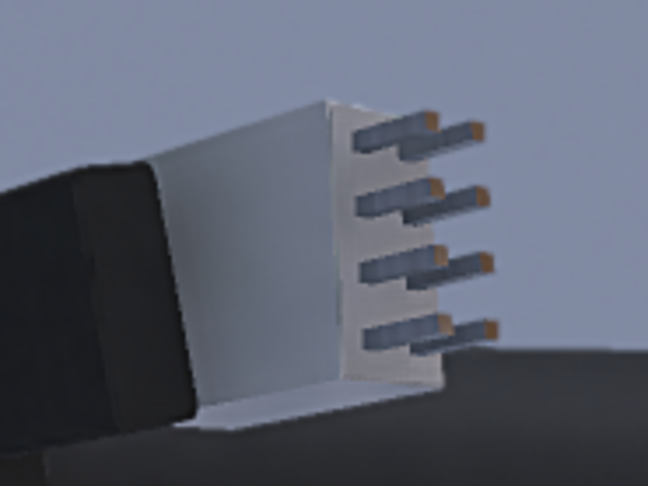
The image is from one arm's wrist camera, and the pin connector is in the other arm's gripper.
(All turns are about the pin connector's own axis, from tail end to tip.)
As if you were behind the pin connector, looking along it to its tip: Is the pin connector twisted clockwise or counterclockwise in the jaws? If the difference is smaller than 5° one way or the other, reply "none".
counterclockwise
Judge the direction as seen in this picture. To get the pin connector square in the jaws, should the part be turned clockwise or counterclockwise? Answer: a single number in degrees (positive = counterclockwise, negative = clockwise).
+11.4
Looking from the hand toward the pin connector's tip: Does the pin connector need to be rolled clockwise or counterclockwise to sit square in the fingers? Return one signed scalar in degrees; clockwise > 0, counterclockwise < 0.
+11.4
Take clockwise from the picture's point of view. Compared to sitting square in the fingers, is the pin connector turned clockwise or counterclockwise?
clockwise
